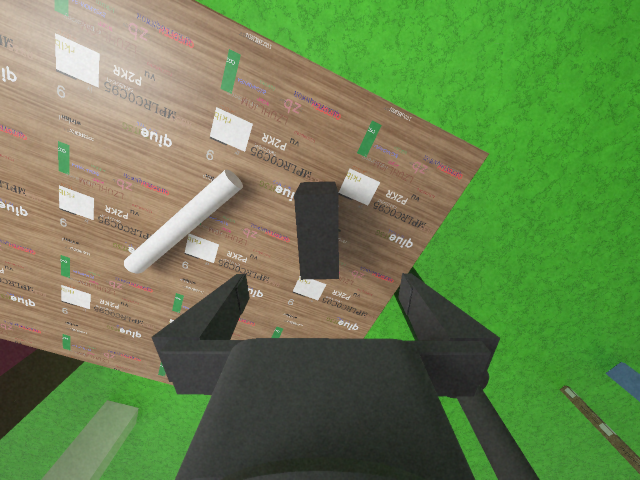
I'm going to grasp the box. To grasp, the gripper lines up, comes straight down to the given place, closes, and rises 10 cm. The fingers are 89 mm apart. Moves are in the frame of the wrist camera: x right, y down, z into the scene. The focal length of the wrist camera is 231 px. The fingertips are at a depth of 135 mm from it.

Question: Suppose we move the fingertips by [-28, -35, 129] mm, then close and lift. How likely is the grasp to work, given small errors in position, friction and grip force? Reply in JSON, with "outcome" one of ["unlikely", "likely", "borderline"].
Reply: {"outcome": "borderline"}
